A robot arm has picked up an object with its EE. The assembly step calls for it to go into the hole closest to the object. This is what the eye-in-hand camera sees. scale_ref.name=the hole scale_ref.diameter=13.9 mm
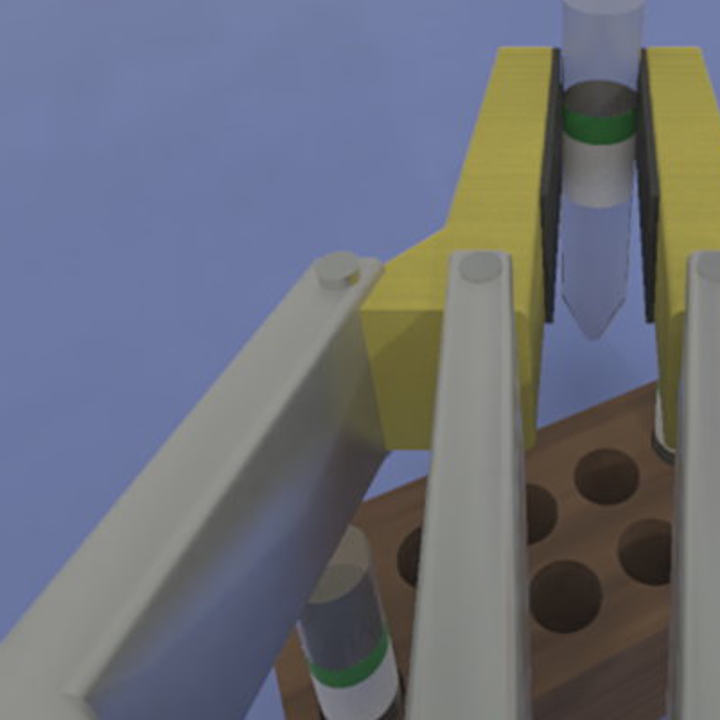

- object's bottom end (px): (592, 335)
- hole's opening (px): (606, 476)
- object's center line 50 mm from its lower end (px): (599, 110)
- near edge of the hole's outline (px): (606, 505)
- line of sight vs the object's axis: 46°
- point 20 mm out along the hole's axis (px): (608, 410)
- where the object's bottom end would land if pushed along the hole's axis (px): (592, 454)
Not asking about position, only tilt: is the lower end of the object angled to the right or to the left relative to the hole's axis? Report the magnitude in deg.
left, 1°
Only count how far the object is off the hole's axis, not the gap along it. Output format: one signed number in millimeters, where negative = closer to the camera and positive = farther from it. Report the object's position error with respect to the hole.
5.3
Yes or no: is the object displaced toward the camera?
No
